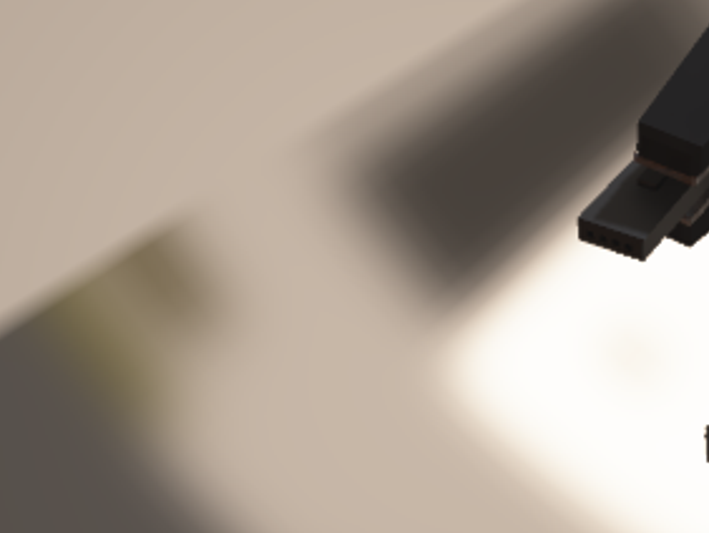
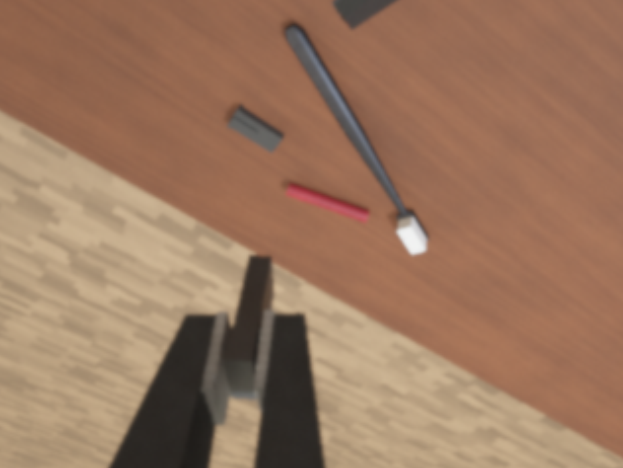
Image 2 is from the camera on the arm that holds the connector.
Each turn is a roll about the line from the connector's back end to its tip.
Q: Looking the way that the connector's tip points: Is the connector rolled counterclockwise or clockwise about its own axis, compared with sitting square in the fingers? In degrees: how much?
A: Clockwise, 5 degrees
